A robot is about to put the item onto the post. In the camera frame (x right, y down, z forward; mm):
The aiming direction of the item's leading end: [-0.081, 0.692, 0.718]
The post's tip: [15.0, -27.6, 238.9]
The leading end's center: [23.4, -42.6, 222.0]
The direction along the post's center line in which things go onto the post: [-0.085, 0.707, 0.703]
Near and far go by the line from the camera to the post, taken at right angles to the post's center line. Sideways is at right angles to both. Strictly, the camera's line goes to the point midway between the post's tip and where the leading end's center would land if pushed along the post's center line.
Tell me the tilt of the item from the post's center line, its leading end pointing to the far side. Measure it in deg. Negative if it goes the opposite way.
1
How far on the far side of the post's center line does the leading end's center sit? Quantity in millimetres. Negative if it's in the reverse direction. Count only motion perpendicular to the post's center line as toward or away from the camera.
-0.3
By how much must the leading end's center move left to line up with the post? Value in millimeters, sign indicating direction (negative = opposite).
6.6
